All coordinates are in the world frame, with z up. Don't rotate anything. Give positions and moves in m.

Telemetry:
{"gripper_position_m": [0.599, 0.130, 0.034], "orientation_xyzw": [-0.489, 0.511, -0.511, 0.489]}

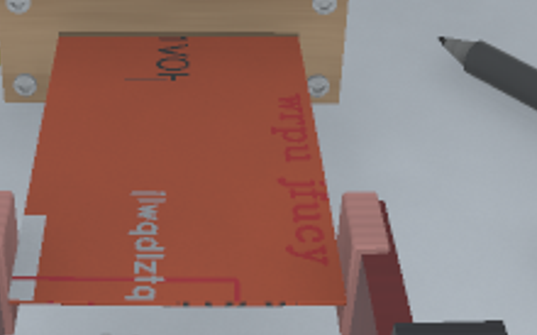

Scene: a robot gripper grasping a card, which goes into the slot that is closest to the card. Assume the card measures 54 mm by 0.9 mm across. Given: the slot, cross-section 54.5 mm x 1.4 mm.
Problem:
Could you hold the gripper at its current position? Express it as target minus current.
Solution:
[0.000, 0.000, 0.000]
